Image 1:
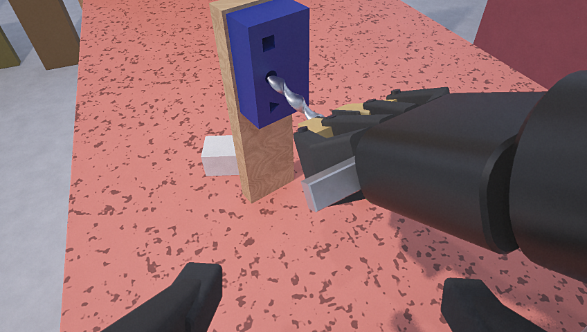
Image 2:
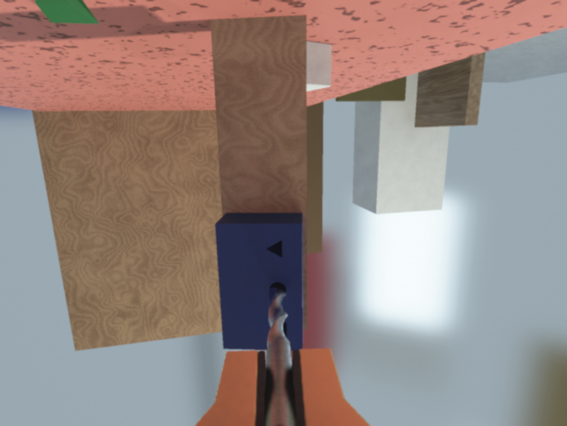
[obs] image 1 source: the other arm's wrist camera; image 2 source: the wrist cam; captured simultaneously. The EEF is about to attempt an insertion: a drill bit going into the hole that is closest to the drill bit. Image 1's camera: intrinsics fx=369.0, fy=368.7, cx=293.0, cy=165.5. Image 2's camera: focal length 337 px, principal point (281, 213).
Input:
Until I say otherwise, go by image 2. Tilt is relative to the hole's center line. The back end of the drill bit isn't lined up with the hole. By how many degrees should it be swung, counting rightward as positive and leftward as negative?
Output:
-5°
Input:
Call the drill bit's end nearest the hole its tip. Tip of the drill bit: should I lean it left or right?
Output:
Right.
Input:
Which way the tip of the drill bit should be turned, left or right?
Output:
It should be turned to the right.
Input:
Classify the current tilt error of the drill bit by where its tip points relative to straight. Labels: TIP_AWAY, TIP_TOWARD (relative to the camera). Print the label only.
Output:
TIP_AWAY
